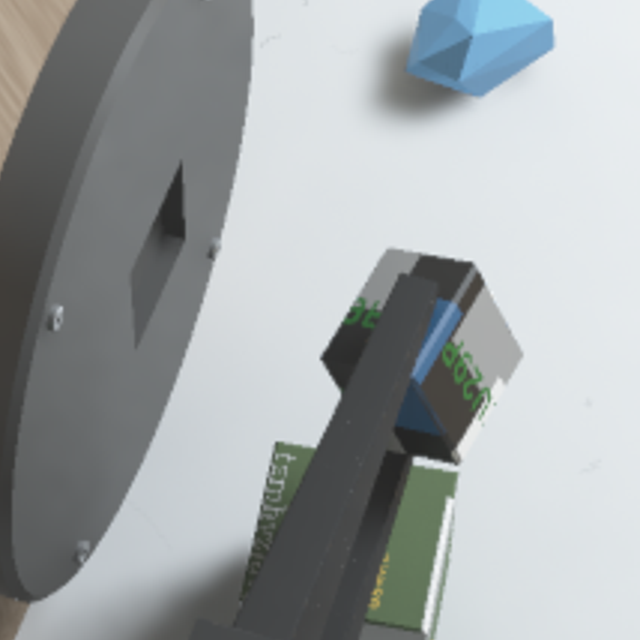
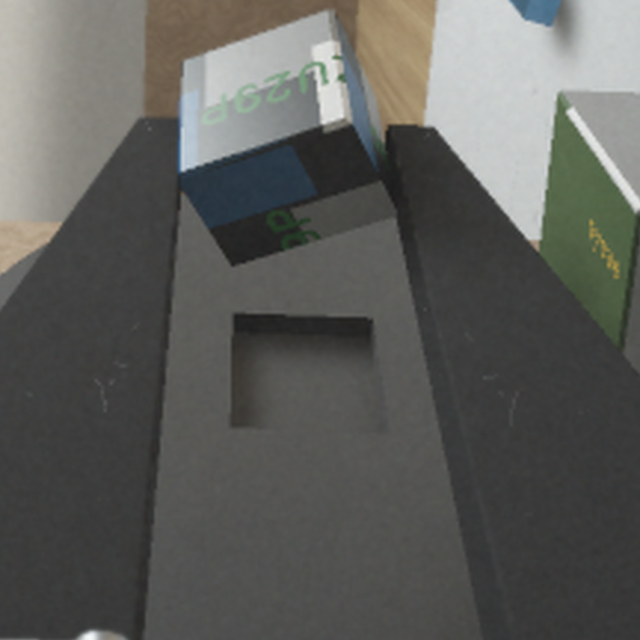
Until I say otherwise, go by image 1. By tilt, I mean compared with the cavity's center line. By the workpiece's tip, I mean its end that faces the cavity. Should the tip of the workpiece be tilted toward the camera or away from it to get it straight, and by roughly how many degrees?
Toward the camera, 26°
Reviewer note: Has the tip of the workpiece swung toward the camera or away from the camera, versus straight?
The tip has swung 26° away from the camera.
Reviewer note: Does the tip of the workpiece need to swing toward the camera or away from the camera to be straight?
The tip needs to swing 26° toward the camera.
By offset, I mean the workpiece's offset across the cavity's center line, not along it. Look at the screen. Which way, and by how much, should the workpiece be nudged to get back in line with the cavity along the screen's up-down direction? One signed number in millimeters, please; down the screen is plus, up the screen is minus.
-4 mm
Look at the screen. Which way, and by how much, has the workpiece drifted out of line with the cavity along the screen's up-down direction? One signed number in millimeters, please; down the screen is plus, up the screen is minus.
+4 mm
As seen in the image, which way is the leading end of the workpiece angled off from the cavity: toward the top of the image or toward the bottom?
bottom
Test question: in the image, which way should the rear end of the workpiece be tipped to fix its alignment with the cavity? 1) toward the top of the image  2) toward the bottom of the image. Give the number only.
2
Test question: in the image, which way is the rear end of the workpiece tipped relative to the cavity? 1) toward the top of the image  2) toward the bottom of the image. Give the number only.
1
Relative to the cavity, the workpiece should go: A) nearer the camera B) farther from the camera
B
